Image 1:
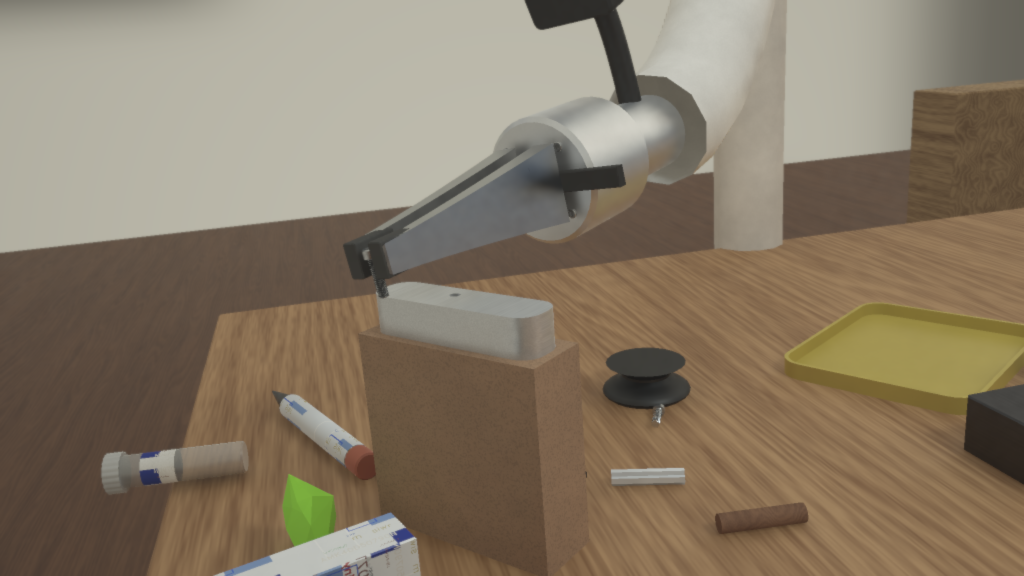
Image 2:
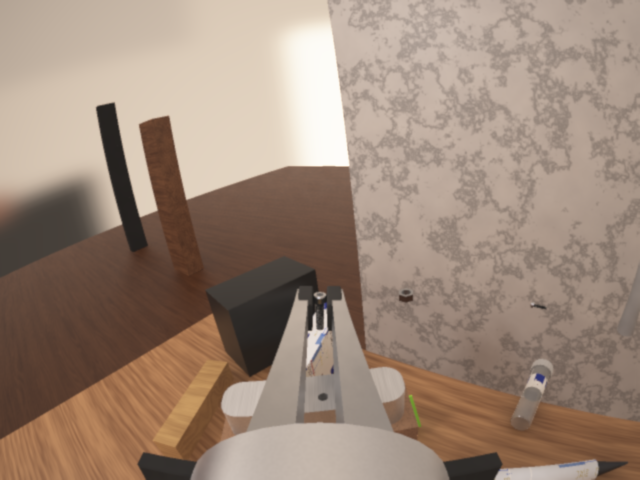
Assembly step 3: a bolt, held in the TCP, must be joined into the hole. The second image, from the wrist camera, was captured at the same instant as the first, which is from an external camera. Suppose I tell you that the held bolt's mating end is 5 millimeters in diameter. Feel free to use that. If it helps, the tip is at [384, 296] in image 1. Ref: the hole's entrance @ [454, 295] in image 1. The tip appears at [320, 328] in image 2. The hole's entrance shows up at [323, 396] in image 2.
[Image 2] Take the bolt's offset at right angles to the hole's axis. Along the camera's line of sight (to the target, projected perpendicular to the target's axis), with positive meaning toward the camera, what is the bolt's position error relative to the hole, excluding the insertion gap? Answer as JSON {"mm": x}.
{"mm": -44}
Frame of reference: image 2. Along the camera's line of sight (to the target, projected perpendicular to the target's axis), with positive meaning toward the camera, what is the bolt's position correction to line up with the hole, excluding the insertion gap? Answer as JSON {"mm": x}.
{"mm": 44}
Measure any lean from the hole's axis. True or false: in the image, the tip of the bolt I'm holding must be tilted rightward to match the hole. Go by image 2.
True
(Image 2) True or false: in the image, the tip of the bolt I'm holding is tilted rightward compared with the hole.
False
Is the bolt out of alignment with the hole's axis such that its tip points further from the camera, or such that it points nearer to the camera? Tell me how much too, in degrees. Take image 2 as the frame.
Nearer, 4.2 degrees
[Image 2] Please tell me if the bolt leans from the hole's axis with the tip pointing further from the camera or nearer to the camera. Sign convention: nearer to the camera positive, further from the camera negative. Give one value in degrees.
4.2
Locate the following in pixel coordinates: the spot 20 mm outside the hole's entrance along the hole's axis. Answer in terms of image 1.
[450, 253]
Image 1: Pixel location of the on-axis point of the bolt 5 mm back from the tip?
[380, 285]
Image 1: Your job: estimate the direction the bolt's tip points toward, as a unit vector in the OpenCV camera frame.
[0.22, 0.94, 0.26]
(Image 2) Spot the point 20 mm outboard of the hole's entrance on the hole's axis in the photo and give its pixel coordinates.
[317, 368]
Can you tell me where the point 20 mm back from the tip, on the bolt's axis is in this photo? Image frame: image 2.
[320, 298]
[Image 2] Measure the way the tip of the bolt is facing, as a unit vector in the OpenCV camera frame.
[0.00, 0.96, 0.28]
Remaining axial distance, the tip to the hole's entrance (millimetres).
12 mm
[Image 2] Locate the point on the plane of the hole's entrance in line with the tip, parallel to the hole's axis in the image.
[322, 343]
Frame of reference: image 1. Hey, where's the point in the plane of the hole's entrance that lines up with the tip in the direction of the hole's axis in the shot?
[387, 322]
